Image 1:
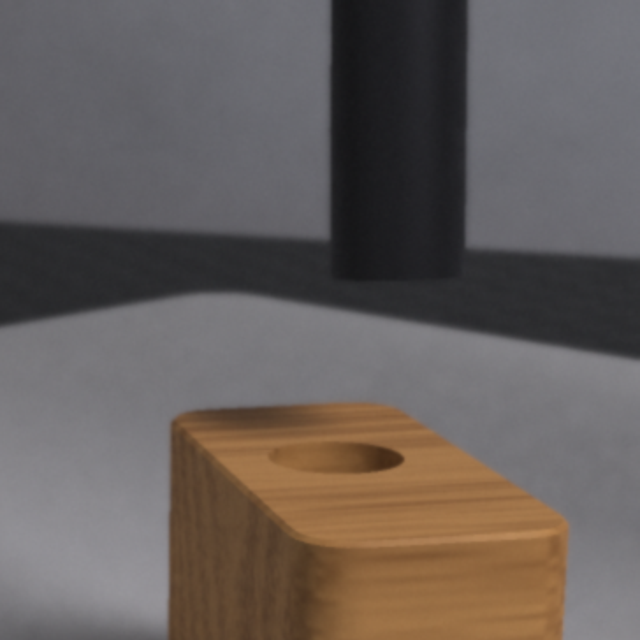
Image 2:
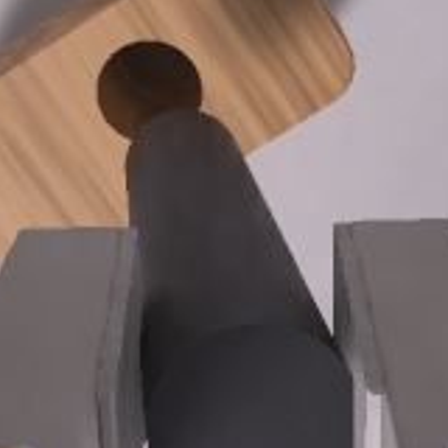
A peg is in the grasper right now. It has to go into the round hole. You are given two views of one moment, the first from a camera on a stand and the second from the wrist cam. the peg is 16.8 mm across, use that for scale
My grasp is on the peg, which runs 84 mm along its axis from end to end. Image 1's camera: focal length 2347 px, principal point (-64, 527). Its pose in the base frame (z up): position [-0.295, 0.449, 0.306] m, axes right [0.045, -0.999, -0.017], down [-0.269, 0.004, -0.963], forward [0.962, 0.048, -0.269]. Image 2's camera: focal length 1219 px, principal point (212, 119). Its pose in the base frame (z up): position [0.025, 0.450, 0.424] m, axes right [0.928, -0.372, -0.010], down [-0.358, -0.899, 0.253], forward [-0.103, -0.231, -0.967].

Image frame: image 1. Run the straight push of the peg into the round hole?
No. Tilt the peg's rear end 6.2° toward the viewer, pivoting on its tip. Move the peg 7 mm to the left and 5 mm toward the viewer. Then slide it straight in.

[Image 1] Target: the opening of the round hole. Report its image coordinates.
(336, 457)

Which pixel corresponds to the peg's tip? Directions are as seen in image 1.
(397, 277)

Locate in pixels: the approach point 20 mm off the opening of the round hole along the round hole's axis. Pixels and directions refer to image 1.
(340, 302)

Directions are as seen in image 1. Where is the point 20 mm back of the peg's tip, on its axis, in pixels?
(398, 116)

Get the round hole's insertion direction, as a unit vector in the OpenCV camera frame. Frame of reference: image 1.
[0.02, 0.96, 0.27]

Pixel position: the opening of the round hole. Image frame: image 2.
(149, 92)

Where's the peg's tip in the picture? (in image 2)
(183, 166)

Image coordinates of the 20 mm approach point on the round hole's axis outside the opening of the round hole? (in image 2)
(141, 124)

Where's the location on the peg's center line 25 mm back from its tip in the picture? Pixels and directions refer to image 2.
(196, 214)

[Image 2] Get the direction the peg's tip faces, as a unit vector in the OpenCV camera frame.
[-0.09, -0.20, 0.98]

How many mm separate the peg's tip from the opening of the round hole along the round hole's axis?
22 mm

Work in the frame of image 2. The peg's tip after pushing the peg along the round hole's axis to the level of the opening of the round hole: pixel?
(188, 126)

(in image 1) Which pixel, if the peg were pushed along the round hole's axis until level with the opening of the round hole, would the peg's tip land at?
(390, 450)
